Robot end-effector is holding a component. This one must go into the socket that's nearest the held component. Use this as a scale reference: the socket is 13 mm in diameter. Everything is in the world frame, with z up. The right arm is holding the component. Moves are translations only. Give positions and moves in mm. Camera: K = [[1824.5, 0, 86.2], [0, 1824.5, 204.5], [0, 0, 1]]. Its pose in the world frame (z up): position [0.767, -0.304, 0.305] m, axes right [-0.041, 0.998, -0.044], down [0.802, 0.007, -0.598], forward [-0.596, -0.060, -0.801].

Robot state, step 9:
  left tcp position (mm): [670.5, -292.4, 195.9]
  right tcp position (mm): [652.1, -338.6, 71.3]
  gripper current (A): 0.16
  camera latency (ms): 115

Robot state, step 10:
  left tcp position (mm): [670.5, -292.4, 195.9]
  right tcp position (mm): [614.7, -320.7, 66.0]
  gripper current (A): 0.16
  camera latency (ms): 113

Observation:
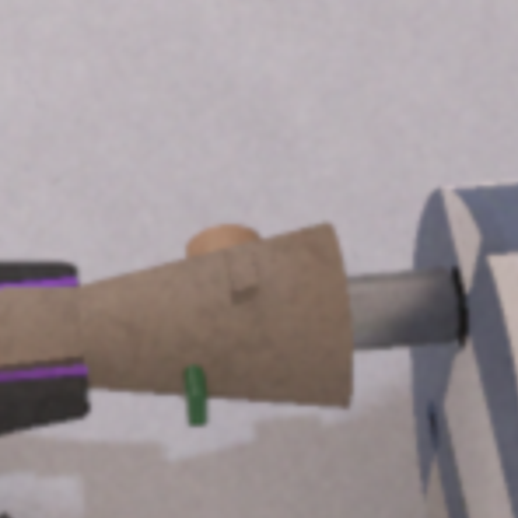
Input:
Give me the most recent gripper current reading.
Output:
0.16 A
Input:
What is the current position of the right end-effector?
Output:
[614.7, -320.7, 66.0]
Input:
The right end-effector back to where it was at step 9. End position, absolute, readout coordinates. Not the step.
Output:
[652.1, -338.6, 71.3]
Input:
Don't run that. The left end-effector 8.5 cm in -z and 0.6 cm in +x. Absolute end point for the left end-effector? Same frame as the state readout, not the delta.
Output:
[676.5, -292.4, 110.9]
